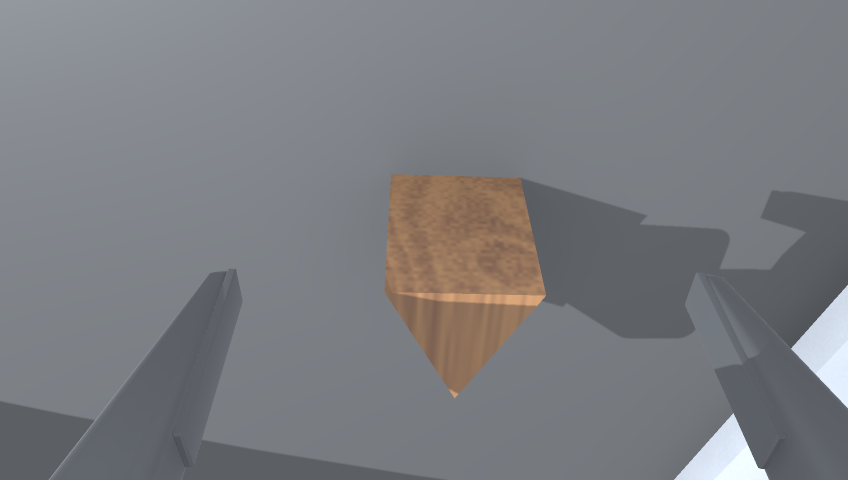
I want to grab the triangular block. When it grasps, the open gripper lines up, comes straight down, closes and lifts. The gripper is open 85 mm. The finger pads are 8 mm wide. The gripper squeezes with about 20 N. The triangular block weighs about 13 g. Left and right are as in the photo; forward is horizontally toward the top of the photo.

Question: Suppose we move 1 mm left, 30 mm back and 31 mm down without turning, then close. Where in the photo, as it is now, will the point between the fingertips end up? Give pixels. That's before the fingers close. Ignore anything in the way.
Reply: (449, 292)

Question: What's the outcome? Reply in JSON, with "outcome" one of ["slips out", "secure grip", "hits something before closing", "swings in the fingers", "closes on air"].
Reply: {"outcome": "secure grip"}

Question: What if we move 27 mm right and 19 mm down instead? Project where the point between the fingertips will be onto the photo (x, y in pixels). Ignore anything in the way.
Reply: (587, 223)

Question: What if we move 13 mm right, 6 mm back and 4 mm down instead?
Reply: (526, 294)
